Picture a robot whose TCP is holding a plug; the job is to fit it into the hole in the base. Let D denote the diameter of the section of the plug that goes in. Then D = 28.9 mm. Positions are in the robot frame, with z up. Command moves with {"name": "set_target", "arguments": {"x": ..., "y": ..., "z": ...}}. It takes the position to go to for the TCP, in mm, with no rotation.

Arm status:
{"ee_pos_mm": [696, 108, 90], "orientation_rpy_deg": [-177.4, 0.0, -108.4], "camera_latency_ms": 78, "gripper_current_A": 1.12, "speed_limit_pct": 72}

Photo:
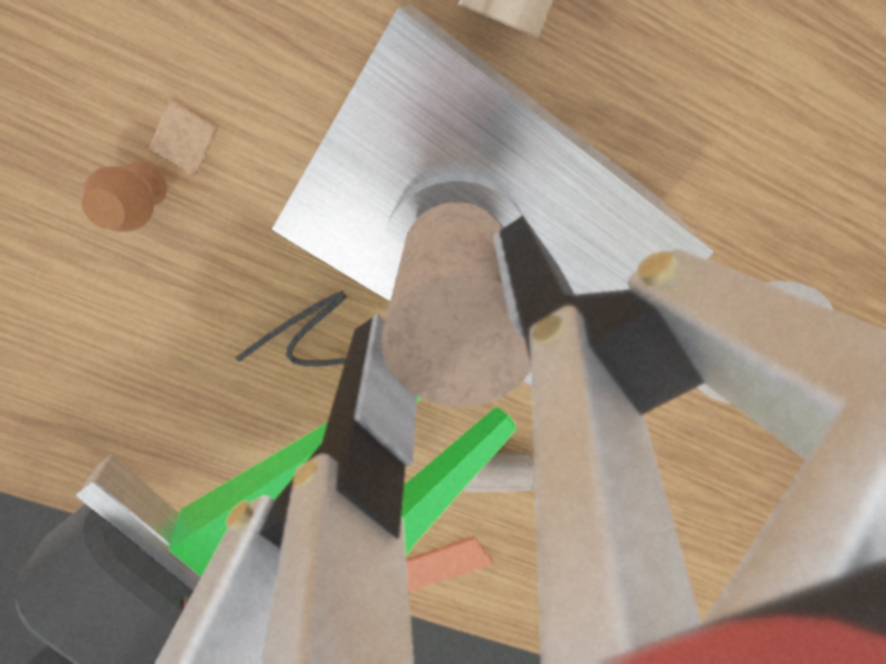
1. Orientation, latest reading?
[-177.4, 0.0, -108.4]
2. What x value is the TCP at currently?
696 mm
